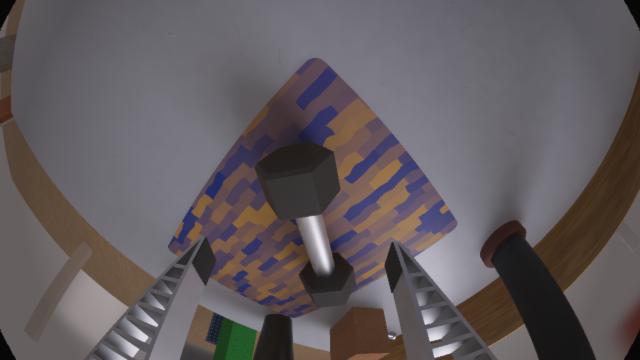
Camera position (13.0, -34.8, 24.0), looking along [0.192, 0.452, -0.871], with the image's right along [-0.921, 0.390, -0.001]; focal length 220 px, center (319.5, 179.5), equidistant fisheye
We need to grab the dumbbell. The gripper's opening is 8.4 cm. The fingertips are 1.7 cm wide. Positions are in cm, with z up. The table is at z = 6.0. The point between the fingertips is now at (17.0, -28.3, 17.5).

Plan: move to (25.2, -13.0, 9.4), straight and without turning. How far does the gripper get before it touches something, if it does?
About 14.2 cm
